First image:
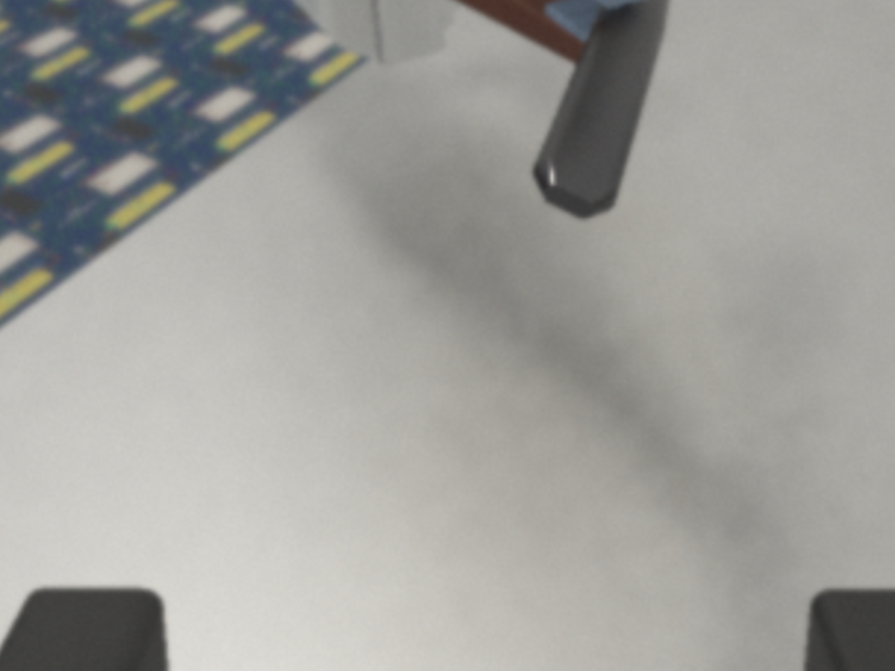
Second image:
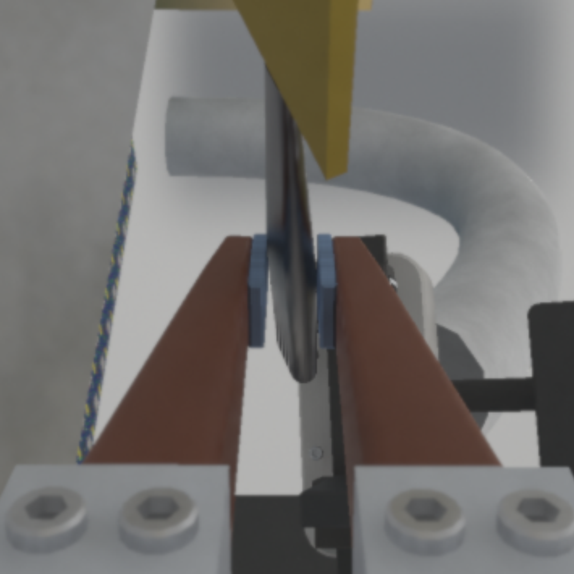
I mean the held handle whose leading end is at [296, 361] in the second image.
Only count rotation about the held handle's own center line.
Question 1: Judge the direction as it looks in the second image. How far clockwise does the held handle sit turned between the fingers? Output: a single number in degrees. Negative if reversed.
-24.0
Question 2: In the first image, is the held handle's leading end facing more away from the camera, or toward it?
toward
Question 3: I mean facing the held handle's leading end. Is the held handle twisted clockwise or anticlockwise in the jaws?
clockwise
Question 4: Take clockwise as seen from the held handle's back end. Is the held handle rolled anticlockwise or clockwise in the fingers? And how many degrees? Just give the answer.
24.0° anticlockwise
